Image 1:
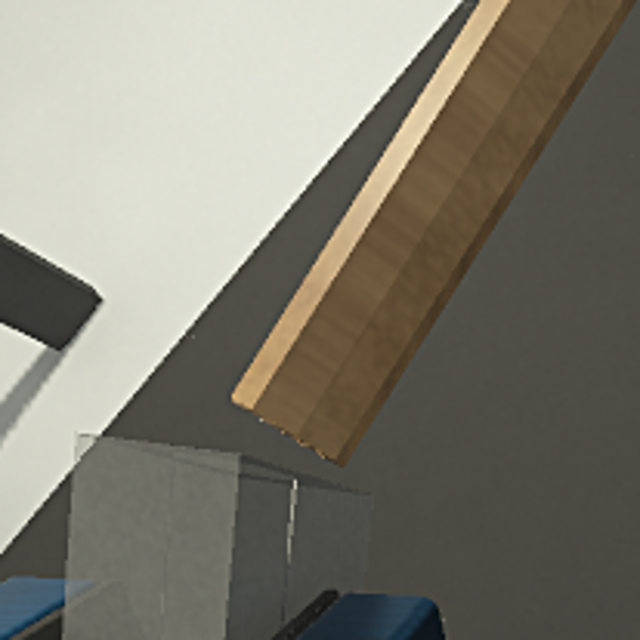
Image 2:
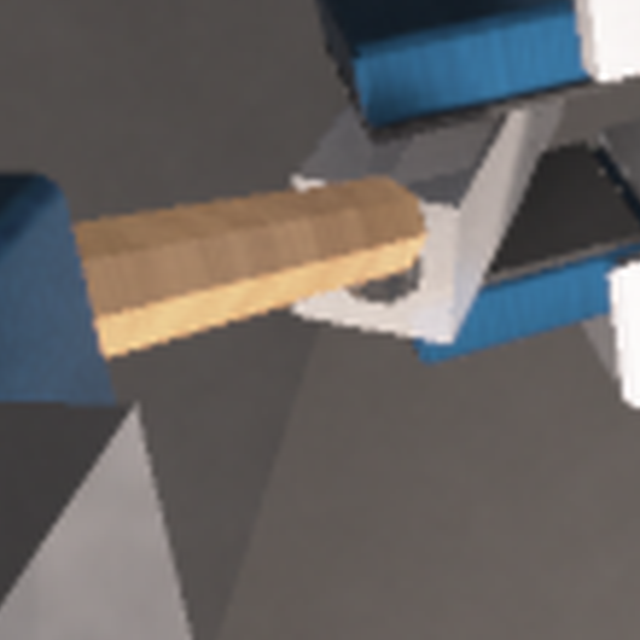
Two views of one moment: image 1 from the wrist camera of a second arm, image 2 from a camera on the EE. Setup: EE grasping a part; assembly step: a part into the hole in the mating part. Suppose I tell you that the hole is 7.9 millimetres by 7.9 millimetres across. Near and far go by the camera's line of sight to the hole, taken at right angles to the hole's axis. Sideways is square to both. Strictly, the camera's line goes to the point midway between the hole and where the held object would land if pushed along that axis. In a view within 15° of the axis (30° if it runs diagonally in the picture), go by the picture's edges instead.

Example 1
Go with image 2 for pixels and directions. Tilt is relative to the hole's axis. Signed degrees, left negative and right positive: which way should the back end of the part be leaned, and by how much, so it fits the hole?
+18°
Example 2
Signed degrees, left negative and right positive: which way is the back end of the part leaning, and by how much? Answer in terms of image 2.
-18°
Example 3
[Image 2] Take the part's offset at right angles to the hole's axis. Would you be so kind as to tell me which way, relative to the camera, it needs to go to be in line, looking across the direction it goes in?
Away from the camera
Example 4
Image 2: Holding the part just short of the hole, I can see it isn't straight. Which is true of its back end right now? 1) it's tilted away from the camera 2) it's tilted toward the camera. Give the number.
2
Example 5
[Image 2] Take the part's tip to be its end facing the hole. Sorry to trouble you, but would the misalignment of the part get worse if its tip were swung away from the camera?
Yes
